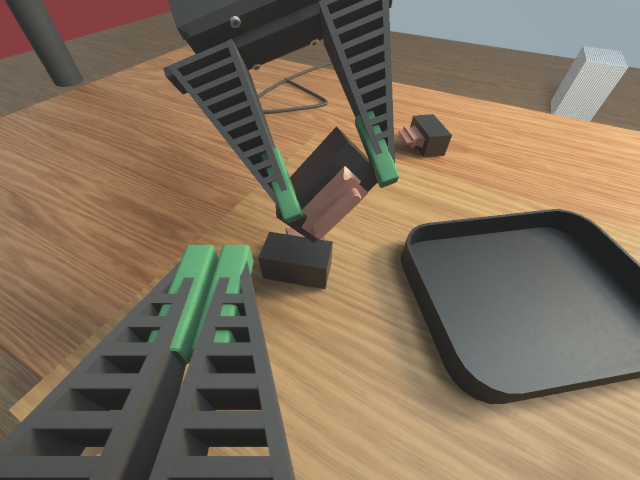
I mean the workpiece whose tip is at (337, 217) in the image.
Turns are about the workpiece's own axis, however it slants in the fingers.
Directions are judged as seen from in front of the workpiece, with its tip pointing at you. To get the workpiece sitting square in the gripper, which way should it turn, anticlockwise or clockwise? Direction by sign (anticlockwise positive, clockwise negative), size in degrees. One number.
-27
